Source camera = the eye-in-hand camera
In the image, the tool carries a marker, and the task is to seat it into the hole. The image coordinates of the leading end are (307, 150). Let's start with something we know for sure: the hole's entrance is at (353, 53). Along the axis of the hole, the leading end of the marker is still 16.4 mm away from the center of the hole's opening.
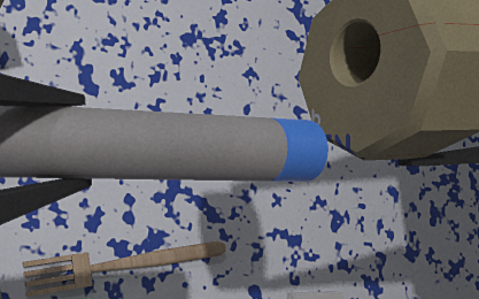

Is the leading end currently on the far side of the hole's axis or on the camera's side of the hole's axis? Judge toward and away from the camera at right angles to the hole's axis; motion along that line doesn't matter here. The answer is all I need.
Camera's side

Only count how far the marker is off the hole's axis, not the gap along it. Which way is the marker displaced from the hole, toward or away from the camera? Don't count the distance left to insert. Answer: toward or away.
toward

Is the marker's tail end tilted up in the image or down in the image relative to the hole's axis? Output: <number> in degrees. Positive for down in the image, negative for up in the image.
-3

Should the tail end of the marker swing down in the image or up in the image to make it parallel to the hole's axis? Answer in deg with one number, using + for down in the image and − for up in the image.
3

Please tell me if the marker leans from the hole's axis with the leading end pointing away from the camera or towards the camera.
Away

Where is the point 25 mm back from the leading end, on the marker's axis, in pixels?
(226, 148)

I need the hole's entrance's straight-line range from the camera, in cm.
17.5 cm

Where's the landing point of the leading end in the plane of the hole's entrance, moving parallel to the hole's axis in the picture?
(358, 149)
